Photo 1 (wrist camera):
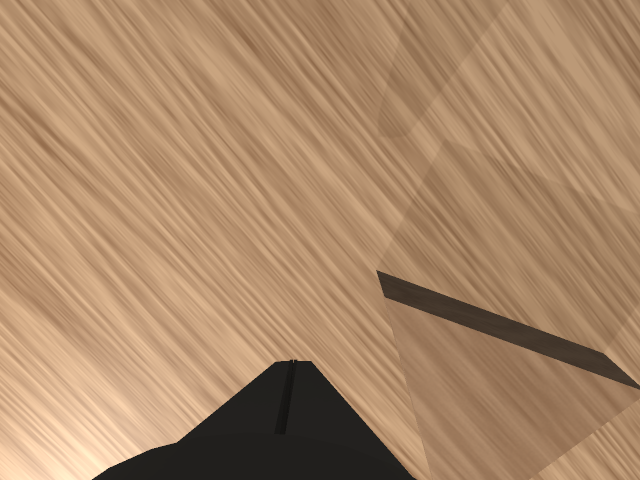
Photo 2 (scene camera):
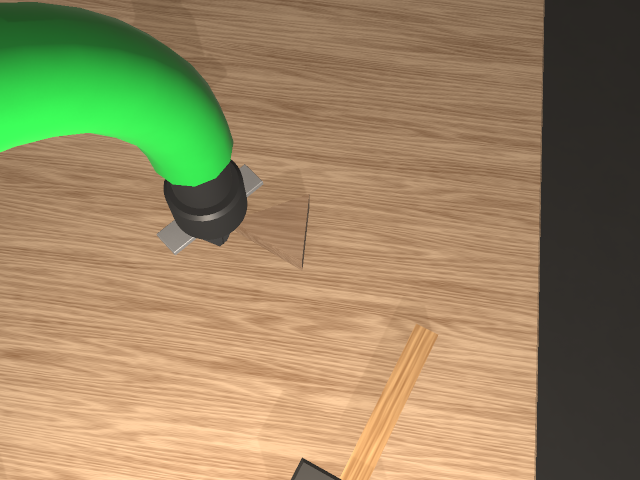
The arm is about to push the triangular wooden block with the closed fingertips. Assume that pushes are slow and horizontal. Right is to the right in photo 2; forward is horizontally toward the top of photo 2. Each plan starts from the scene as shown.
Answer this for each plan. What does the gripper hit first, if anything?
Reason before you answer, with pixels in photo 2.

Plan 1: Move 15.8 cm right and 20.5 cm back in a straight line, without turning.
Path of the gripper's tip: (221, 242) to (402, 474)
Height above the table: 3.6 cm to 3.6 cm
Nothing is in the way.
Answer: Nothing

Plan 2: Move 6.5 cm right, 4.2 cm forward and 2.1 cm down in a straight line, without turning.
Path of the gripper's tip: (221, 242) to (293, 211)
Height above the table: 3.6 cm to 1.5 cm
After 4.3 cm, a finger hits the triangular wooden block at (258, 224).
Answer: The triangular wooden block
